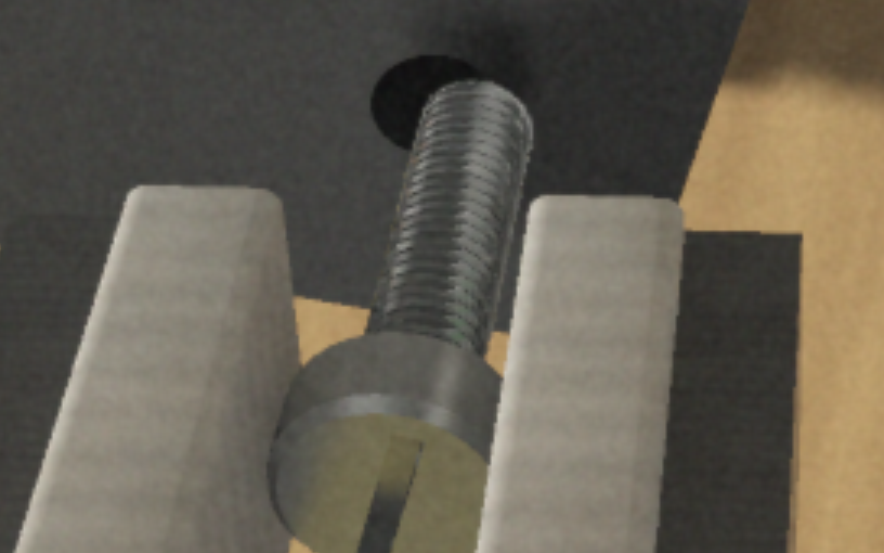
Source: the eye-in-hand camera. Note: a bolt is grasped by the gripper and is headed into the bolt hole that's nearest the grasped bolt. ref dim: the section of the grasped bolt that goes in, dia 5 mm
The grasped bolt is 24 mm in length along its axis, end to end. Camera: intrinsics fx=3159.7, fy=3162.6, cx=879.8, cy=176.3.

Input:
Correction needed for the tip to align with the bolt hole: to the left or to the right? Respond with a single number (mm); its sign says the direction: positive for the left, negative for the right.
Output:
+2
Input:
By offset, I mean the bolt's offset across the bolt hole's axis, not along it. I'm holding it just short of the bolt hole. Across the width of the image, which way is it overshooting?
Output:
To the right.
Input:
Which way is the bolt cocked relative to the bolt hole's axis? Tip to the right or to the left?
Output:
right
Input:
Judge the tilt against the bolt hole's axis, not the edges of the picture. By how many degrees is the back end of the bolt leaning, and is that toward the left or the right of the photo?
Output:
7°, toward the left.
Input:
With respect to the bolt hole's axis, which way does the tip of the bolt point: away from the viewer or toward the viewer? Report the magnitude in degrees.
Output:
away, 1°
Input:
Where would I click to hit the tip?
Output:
(477, 123)
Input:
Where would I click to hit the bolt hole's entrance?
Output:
(434, 105)
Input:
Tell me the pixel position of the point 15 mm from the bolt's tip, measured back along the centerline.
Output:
(426, 343)
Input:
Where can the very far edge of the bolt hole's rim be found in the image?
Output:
(433, 155)
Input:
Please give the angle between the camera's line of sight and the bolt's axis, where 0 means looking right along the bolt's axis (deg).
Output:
37°
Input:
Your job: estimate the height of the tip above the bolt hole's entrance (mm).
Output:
1 mm
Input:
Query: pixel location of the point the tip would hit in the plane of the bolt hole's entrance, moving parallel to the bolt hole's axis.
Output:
(478, 103)
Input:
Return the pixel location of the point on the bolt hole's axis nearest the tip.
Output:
(433, 125)
